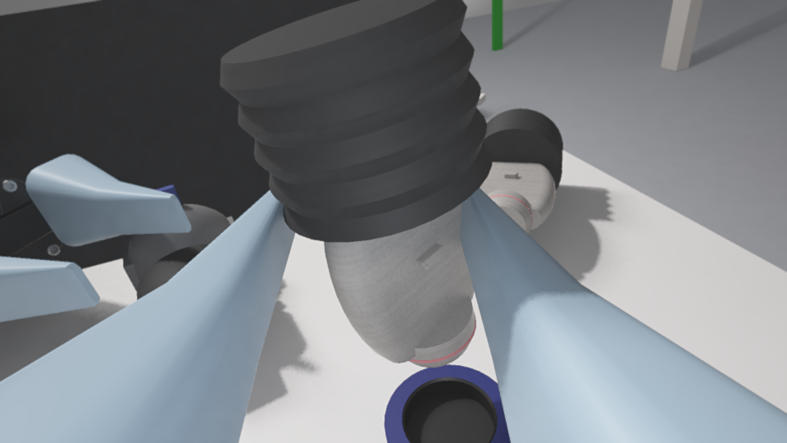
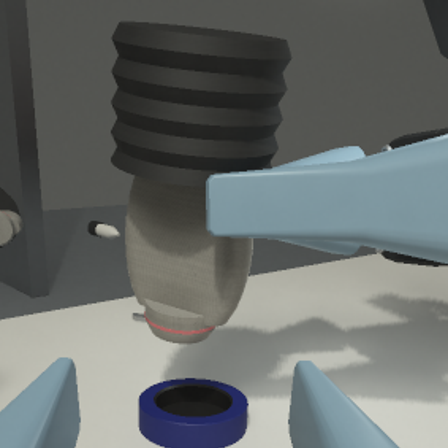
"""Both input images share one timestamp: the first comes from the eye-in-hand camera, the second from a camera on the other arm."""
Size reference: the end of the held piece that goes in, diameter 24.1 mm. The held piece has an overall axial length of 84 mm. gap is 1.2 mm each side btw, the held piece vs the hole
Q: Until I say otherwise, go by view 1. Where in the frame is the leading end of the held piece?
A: (435, 338)

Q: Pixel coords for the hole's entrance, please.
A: (448, 416)

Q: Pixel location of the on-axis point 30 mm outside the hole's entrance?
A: (442, 345)

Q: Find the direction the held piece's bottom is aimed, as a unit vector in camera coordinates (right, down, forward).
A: [0.26, 0.81, 0.52]

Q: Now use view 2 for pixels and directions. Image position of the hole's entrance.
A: (193, 399)

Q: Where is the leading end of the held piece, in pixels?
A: (180, 329)

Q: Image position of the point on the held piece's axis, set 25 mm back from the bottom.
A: (186, 256)

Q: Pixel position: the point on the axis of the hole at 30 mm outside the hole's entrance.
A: (195, 317)

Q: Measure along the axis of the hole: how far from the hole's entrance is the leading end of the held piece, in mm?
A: 26.7 mm

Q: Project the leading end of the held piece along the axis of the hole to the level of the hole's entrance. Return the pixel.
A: (179, 403)

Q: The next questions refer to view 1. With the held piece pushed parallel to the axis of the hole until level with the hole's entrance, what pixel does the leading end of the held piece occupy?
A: (441, 399)

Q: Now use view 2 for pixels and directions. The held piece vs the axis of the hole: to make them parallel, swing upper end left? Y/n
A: yes

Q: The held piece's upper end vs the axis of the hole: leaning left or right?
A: right

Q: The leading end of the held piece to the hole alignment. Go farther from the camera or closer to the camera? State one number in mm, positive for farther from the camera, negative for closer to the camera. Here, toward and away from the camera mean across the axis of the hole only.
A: 3.6

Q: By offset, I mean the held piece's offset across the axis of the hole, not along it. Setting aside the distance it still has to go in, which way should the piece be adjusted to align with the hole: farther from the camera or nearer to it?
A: Farther

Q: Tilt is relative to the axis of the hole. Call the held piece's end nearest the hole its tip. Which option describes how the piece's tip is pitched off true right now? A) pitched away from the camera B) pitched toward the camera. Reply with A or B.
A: A

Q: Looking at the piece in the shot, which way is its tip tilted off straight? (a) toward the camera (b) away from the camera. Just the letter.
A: b

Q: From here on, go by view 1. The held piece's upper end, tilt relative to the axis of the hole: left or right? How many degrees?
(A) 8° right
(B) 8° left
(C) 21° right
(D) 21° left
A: B
